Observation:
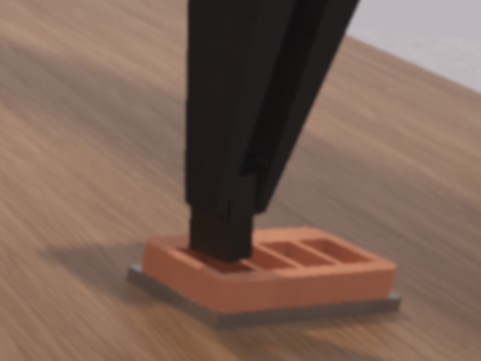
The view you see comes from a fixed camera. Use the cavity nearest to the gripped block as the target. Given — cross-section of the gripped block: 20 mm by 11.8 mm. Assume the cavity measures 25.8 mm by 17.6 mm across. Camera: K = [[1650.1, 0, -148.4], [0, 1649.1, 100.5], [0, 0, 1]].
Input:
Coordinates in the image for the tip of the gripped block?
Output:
[219, 253]

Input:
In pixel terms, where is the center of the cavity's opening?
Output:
[215, 259]

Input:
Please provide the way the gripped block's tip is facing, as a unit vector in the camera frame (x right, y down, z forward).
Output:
[0.02, 0.97, 0.25]

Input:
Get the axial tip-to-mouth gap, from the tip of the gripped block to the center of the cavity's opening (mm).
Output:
3 mm

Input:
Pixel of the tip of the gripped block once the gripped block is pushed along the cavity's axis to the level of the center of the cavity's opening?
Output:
[218, 261]

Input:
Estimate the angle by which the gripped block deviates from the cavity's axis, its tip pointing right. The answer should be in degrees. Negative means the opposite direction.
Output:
9

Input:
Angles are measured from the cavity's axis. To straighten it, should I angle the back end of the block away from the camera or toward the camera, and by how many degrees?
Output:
Away from the camera, 3 degrees

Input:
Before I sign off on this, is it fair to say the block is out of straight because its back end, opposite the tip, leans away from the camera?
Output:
No

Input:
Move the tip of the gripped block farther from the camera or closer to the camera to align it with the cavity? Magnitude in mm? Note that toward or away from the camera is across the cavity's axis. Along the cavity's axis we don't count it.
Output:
Can't tell exactly from this view: probably between 3 mm closer and 8 mm farther. I'd look again from closer, or from another side.
